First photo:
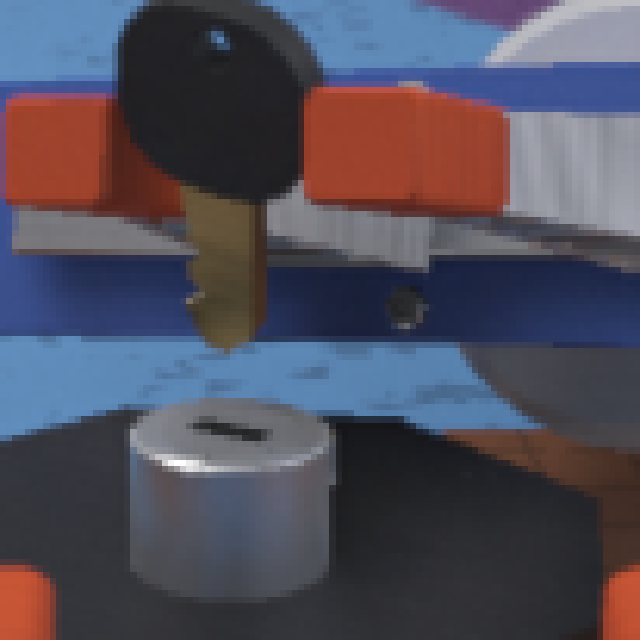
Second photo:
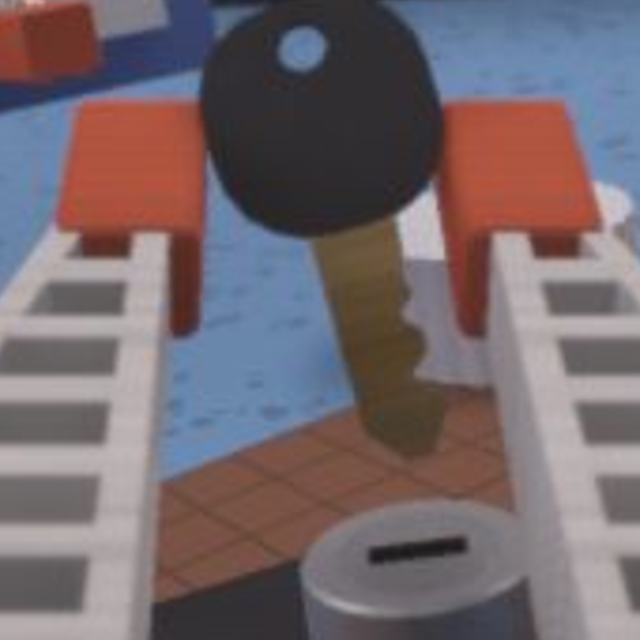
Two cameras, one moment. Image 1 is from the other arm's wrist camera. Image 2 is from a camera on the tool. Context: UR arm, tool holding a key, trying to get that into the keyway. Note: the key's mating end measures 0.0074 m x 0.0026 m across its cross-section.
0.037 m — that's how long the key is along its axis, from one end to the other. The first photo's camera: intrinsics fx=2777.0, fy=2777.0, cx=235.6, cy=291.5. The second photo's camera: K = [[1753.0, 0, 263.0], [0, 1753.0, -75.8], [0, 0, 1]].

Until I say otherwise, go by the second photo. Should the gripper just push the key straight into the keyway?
Not yet. Swing the key's top 8.6° right and 18.2° towards the camera, pivoting on its leading end. Move the key 1.3 mm left and 1.0 mm away from the camera. Then guide it straight in.
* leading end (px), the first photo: (224, 343)
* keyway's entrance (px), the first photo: (230, 430)
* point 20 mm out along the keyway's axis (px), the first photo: (232, 226)
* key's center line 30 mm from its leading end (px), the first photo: (220, 74)
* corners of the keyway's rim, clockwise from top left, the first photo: (185, 428), (201, 418), (276, 433), (260, 443)
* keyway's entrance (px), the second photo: (417, 550)
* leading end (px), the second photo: (420, 456)
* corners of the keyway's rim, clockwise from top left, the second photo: (367, 548), (465, 535), (469, 553), (368, 566)
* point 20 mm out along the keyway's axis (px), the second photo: (383, 308)
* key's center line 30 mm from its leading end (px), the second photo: (313, 89)
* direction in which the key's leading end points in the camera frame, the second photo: [0.27, 0.94, -0.22]
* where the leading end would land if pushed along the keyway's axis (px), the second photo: (434, 554)
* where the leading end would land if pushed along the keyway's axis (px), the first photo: (224, 424)
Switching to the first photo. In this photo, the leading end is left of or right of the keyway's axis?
left
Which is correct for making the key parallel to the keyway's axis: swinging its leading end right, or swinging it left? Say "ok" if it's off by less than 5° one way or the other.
ok
